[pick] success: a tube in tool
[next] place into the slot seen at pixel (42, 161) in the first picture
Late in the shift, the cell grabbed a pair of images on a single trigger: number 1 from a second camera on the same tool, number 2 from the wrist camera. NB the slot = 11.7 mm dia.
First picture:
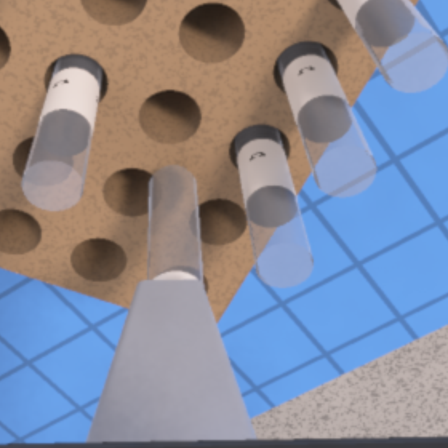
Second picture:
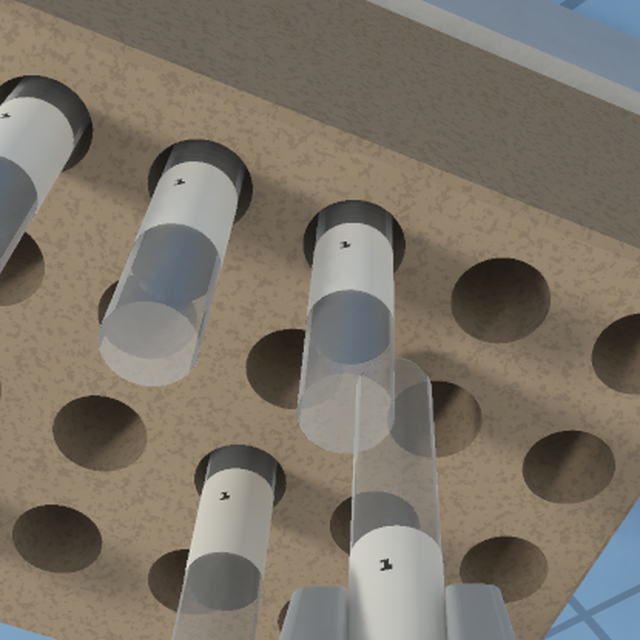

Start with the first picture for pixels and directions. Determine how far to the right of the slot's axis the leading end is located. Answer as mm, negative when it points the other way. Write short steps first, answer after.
Leading end at [172, 182], slot at [42, 161]
Gap along the axis ≈ 3.9 mm
Pushed straight in, it lands at [172, 170]
Its miss has a component of 130.0 px to the right
Scale that way ≈ 5.21 px/mm
Offset = 130.0 / 5.21 = 25.0 mm
Final answer: 25.0
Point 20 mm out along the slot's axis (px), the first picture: [25, 228]
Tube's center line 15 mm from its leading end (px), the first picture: [174, 234]
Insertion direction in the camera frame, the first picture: [0.00, -0.44, 0.90]
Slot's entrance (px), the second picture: [374, 526]
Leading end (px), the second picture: [393, 385]
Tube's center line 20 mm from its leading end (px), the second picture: [395, 499]
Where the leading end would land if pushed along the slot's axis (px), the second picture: [393, 366]
